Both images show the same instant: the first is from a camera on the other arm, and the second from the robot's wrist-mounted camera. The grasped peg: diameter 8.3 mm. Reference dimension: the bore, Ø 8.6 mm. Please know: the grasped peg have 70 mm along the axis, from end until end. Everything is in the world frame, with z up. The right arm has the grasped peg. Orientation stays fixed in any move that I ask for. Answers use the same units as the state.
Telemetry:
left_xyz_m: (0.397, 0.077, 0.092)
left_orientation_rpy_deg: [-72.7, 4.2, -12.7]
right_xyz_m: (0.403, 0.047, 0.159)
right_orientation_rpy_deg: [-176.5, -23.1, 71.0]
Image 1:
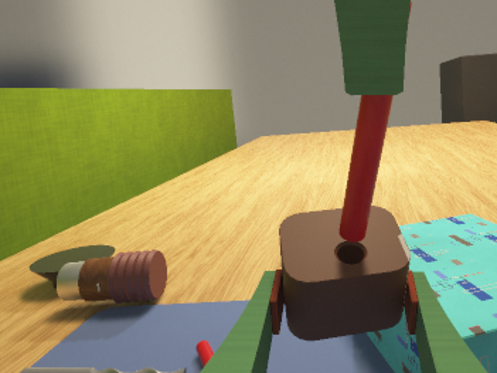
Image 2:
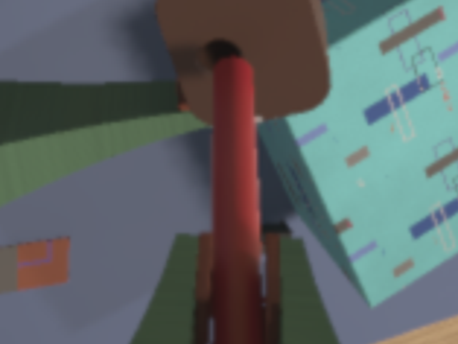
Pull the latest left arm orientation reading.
[-72.7, 4.2, -12.7]
